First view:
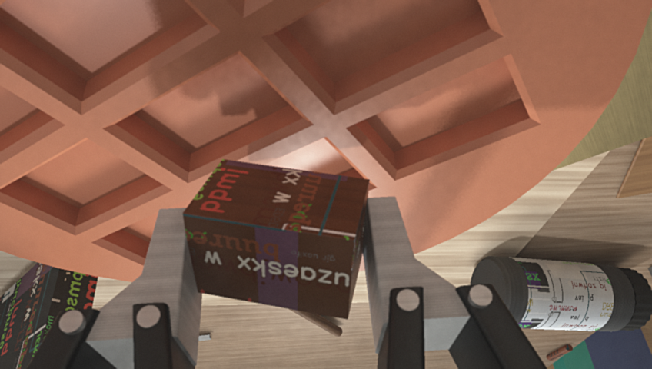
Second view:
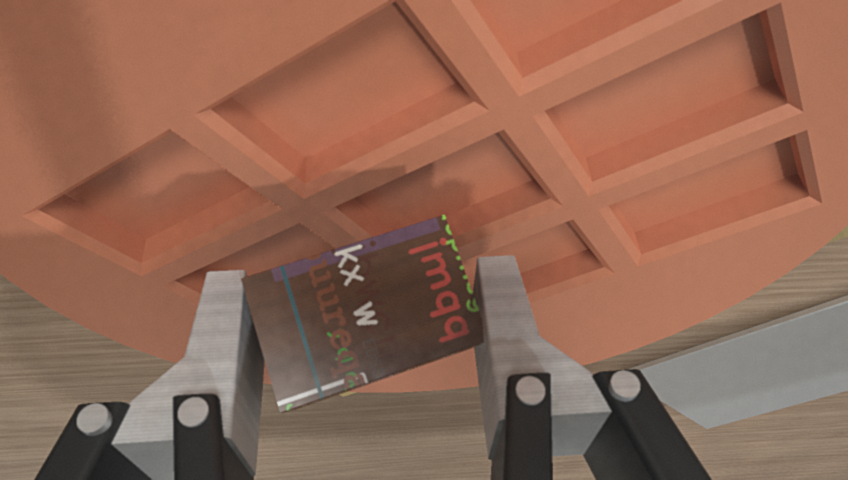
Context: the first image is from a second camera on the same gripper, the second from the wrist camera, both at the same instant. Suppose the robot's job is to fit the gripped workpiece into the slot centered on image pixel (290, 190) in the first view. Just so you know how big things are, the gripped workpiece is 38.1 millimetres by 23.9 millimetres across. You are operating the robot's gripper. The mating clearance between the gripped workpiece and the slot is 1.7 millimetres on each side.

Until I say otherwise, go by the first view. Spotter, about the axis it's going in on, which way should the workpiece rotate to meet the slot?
Counterclockwise
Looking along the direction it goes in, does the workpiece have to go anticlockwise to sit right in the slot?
Yes
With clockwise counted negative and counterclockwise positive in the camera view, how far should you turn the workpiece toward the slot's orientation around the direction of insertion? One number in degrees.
+32.0°
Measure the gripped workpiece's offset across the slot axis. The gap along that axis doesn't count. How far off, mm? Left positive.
-1 mm
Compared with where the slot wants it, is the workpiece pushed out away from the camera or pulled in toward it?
Pulled in
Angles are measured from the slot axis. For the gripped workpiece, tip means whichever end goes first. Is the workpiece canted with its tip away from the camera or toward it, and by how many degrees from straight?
Tip away from the camera, 22.3°
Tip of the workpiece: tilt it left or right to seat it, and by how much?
Left by 16.0°
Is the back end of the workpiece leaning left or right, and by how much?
Left, 16.0°
